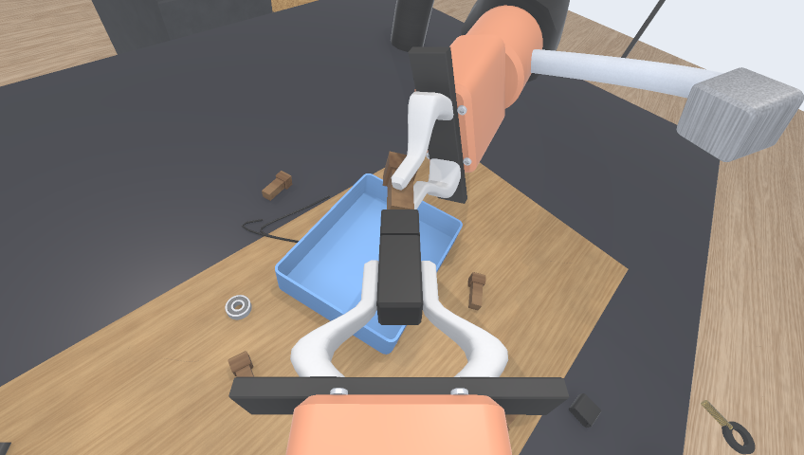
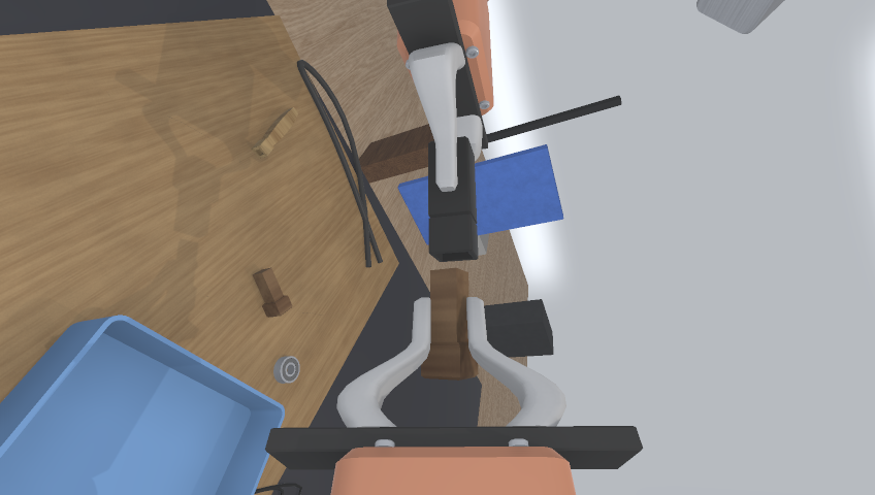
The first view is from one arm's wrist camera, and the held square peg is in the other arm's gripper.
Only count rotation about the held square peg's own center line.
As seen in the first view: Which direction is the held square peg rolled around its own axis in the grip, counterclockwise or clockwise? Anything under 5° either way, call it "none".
Clockwise
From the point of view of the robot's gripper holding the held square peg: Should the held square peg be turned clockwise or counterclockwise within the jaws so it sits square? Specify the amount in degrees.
27° clockwise
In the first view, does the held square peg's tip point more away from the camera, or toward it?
Toward
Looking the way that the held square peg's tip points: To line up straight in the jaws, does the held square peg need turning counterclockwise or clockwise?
Clockwise
